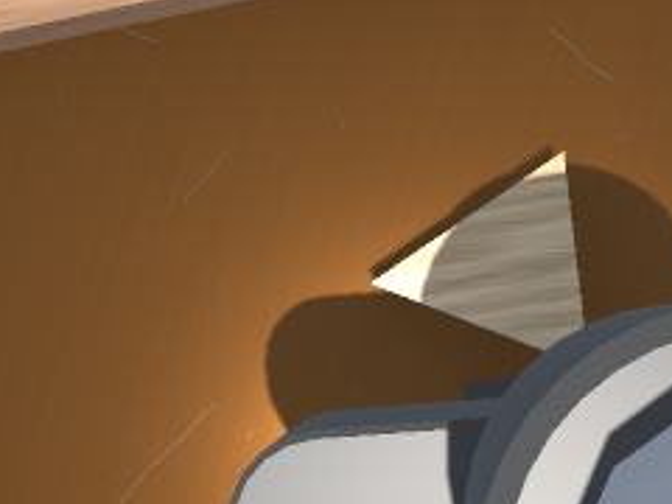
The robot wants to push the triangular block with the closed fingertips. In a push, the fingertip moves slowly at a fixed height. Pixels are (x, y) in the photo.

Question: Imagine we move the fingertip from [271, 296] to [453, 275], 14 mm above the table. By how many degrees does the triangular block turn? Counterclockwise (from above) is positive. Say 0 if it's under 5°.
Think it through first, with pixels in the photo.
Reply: In the photo, it goes mostly right.
The center of mass is at [504, 269].
The push's line passes through the center of mass.
Pushing right, through the center of mass, slides it with almost no turn.
Answer: 0
